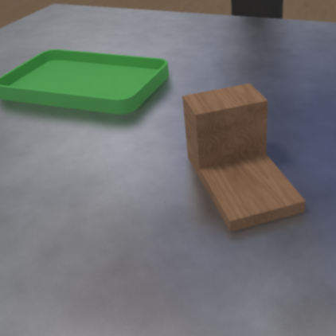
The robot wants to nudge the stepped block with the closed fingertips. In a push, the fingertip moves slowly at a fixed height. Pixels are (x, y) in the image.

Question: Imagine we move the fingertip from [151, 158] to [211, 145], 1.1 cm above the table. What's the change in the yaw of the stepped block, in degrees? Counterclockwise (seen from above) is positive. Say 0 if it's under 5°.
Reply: -32
